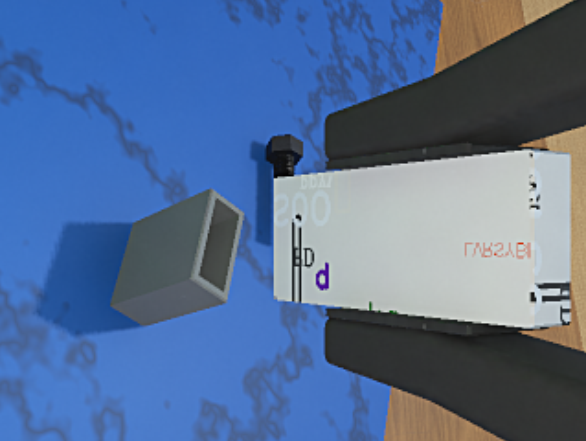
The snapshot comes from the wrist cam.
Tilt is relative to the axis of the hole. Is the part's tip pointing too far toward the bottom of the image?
No

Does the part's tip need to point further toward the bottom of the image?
Yes

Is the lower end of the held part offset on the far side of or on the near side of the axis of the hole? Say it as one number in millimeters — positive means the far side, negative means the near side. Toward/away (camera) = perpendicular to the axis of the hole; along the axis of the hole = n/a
-23

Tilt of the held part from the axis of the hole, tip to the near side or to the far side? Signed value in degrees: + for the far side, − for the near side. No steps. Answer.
17

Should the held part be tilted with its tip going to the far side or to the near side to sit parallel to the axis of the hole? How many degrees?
near side, 17°

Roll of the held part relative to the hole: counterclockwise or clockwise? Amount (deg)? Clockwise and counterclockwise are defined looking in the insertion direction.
counterclockwise, 29°

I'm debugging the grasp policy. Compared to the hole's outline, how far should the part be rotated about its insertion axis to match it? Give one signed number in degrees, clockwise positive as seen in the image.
29°

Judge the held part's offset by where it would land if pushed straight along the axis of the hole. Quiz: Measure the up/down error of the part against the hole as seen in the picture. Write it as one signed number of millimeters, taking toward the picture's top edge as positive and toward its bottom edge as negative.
-3 mm

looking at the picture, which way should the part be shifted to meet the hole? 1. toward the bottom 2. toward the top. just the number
2
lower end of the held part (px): (289, 238)
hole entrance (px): (219, 243)
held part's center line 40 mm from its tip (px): (521, 238)
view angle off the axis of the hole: 49°
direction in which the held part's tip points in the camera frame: [-0.45, 0.00, 0.89]
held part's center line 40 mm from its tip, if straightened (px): (551, 149)
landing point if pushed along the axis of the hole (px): (150, 286)
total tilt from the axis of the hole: 20°
